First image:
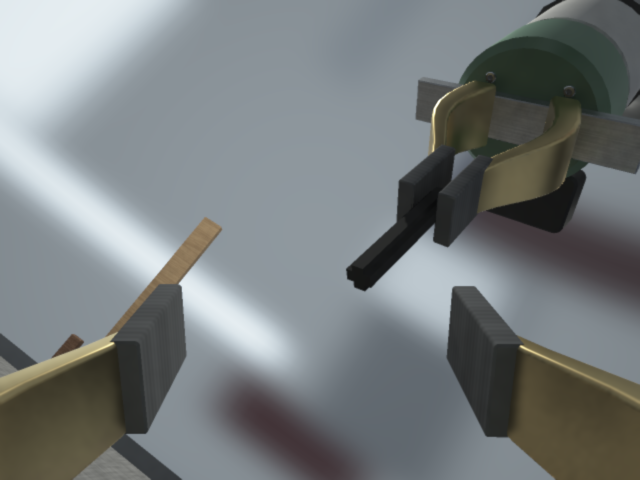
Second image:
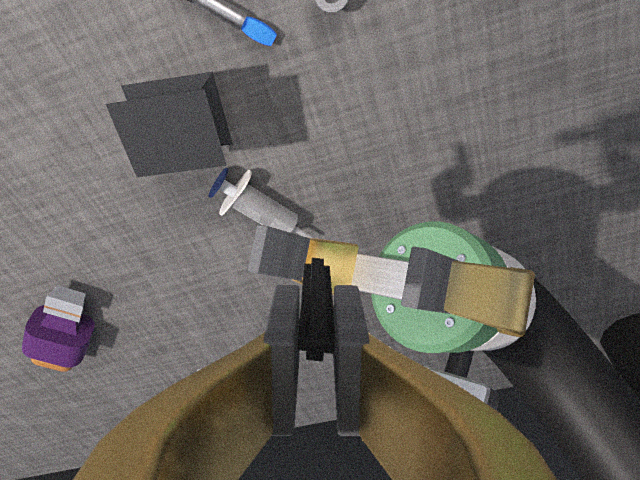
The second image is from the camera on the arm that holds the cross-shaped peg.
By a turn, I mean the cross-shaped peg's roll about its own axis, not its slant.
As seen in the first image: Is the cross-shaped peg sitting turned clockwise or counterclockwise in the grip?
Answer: Counterclockwise
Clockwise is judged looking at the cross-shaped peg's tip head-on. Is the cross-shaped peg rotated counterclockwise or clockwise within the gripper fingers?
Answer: Counterclockwise
